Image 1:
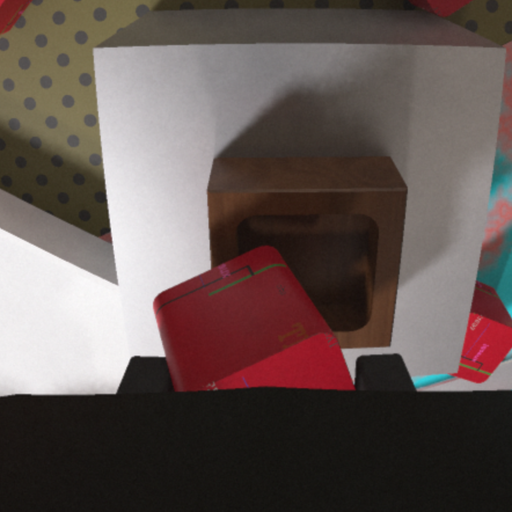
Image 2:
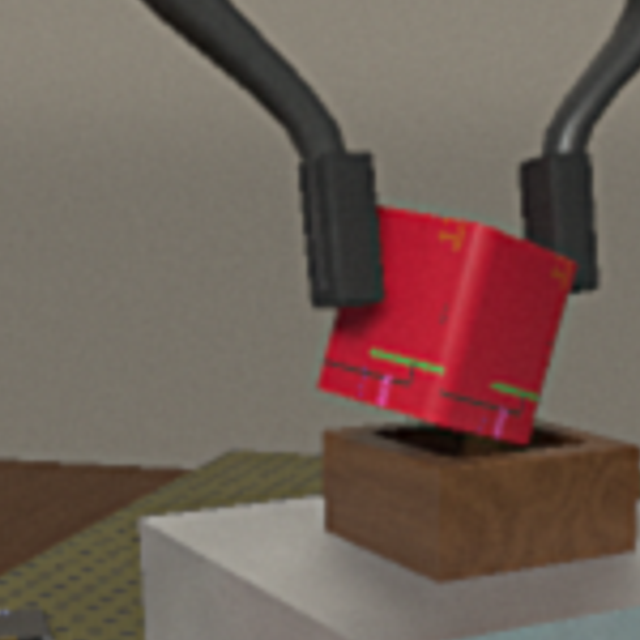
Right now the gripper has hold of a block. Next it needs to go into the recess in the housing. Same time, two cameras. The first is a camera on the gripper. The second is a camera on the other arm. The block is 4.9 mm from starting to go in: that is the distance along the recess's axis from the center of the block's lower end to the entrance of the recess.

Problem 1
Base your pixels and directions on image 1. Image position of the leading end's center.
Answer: (234, 319)
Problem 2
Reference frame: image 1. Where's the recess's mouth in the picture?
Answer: (306, 277)
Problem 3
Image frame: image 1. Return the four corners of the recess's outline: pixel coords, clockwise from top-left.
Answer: (234, 215), (380, 213), (369, 330), (238, 333)
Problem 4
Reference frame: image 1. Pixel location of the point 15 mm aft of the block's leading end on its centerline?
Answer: (258, 371)
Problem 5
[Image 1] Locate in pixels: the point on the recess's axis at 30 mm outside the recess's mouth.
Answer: (319, 387)
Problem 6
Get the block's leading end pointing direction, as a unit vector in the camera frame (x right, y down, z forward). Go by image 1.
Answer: [-0.30, -0.35, 0.89]
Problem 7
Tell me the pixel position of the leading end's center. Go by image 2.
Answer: (422, 417)
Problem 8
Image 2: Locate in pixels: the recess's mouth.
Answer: (477, 437)
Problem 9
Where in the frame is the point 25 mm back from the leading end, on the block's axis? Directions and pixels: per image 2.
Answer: (469, 240)
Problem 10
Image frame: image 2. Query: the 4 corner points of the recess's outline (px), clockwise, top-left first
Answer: (362, 431), (501, 417), (597, 443), (450, 460)
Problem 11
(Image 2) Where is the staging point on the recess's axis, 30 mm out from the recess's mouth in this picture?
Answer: (481, 229)
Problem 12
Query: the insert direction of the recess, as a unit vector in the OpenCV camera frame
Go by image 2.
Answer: [0.00, 0.94, 0.33]
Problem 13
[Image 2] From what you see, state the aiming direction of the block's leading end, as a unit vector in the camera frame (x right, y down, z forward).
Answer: [-0.26, 0.95, 0.18]
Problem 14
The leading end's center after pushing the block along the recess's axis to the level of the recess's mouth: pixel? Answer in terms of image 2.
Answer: (422, 451)
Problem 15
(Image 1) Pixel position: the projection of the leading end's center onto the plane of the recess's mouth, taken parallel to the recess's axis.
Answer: (235, 303)
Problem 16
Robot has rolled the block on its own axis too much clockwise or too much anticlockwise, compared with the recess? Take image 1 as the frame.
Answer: anticlockwise
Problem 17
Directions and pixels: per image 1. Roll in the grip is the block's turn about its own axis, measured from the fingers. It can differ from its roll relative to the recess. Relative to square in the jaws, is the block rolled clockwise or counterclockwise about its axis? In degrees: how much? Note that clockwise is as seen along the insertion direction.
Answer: counterclockwise, 19 degrees
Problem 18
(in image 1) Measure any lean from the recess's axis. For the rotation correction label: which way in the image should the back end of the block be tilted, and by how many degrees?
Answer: Left, 17°
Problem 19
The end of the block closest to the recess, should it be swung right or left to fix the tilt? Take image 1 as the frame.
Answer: It should be swung right.
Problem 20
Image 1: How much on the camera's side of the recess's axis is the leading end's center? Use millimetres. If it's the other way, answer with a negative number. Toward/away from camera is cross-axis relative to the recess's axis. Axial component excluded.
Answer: -5.5
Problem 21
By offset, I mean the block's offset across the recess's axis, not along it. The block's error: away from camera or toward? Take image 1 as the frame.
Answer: Away from the camera.
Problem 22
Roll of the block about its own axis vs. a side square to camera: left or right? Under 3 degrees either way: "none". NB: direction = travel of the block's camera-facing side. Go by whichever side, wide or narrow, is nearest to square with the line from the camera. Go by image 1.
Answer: none
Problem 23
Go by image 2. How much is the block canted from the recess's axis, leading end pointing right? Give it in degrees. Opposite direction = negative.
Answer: -14
